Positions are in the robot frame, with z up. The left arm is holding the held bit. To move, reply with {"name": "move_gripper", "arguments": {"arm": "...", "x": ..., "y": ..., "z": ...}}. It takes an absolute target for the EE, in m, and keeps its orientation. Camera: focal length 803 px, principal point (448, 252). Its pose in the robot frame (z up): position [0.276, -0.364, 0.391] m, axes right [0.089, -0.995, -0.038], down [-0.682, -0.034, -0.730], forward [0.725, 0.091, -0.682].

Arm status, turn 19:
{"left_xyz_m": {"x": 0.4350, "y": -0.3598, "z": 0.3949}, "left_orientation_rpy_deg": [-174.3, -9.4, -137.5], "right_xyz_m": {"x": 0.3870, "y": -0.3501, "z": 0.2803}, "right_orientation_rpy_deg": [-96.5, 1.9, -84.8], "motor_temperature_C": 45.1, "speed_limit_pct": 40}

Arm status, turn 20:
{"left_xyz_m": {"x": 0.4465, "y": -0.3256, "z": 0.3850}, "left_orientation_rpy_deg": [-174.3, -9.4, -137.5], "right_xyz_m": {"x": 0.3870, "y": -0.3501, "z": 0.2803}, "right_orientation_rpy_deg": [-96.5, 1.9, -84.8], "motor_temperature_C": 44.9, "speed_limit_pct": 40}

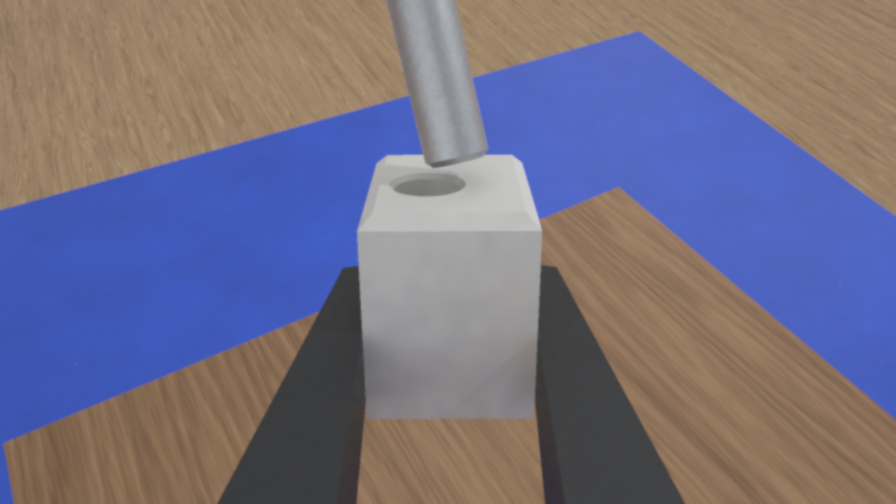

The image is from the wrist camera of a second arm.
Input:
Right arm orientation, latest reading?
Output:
[-96.5, 1.9, -84.8]
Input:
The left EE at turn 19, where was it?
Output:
{"x": 0.4350, "y": -0.3598, "z": 0.3949}
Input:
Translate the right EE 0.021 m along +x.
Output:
{"name": "move_gripper", "arguments": {"arm": "right", "x": 0.4080, "y": -0.3501, "z": 0.2803}}
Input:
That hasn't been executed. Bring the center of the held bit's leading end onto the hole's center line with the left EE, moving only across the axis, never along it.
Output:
{"name": "move_gripper", "arguments": {"arm": "left", "x": 0.4440, "y": -0.3204, "z": 0.3859}}
